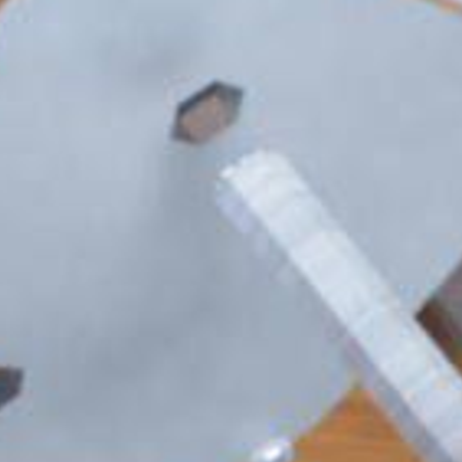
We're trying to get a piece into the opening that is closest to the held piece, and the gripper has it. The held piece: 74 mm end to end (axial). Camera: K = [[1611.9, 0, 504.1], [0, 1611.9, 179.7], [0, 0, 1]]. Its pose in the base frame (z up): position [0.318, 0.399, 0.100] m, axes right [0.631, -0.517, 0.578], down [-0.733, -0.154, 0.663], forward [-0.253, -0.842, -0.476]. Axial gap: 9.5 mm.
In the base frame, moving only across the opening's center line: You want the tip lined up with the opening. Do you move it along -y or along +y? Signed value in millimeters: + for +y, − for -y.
-2
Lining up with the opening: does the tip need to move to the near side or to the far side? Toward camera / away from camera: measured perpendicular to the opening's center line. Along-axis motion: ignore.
far side
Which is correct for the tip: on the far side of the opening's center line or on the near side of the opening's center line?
near side
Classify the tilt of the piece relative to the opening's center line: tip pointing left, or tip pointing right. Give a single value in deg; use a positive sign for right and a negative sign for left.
-1
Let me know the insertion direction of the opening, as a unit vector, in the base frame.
[0.00, 0.00, -1.00]
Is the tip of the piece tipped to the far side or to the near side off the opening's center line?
near side
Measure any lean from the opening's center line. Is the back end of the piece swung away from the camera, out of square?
Yes
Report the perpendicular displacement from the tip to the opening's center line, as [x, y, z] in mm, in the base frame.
[0.0, -1.6, 0.0]
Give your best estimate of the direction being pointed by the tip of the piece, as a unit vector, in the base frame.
[0.09, 0.25, -0.96]
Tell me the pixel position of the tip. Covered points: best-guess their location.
x=243, y=171
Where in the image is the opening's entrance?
x=207, y=113
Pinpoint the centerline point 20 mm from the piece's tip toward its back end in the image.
x=365, y=323
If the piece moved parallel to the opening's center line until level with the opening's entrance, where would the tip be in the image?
x=197, y=110
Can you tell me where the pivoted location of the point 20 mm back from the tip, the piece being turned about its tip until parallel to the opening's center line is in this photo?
x=349, y=311
